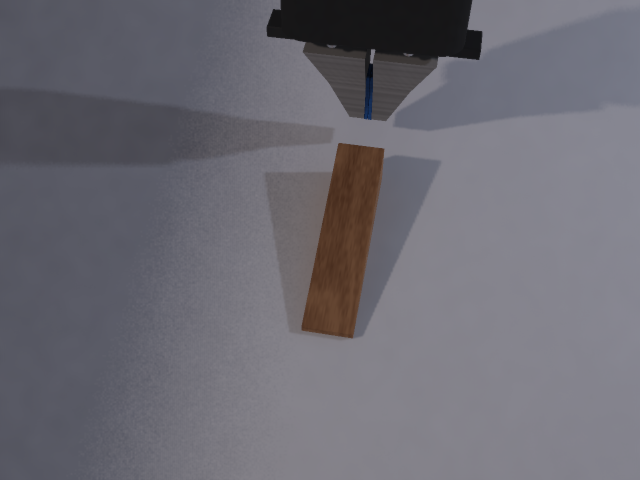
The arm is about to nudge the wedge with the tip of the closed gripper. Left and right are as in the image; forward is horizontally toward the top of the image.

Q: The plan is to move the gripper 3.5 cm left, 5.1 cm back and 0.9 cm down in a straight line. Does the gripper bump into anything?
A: Yes
